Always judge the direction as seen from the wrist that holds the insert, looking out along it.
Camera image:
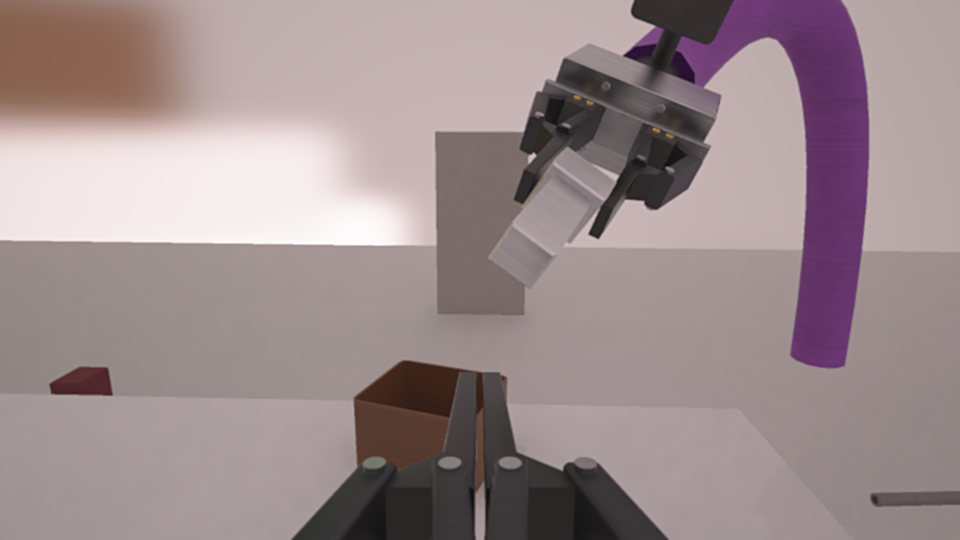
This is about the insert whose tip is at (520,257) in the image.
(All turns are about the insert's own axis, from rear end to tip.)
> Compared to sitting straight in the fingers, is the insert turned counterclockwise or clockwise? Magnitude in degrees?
13° counterclockwise

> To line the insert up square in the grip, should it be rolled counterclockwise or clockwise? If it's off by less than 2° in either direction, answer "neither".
Clockwise
